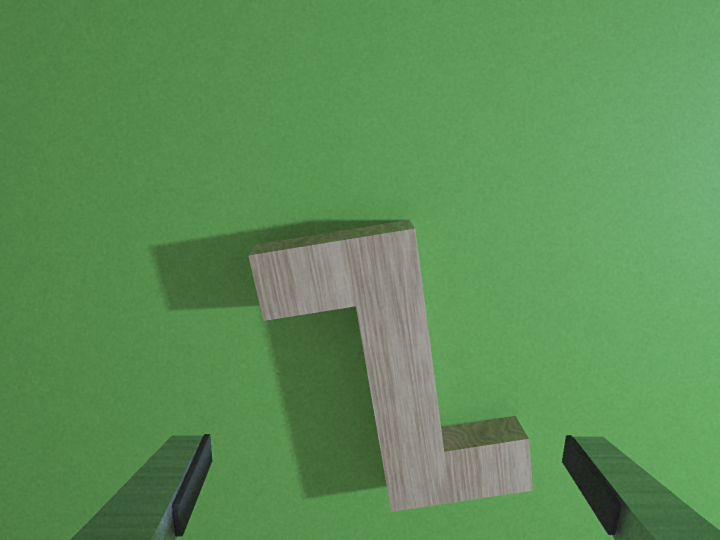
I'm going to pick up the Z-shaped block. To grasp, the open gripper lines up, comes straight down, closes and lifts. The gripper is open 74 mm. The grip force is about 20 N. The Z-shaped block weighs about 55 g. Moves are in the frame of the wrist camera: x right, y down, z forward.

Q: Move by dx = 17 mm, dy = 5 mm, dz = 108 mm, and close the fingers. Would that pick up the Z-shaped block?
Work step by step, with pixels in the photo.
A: Open fingertips: (327, 368) and (501, 370)
Their height above the table: 7 mm
Way in: clear.
The fingers overlap it by 10 mm from their tips.
Width at the pads: 27 mm
Once gripped, the pads press on it about 10° from head-on.
Weight: about 55 g
Center of mass: (399, 372), 1 mm horizontally from the middle of where it's gripped
The pads can hold that.
Answer: Yes.

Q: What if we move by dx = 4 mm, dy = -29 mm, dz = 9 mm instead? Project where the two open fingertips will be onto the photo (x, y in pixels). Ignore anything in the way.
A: (240, 303) and (565, 307)

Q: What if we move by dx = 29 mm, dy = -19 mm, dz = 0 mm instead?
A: (353, 356) and (701, 359)

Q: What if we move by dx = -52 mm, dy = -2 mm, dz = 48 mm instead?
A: (85, 385) and (329, 386)

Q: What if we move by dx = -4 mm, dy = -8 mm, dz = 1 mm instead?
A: (193, 408) and (541, 409)
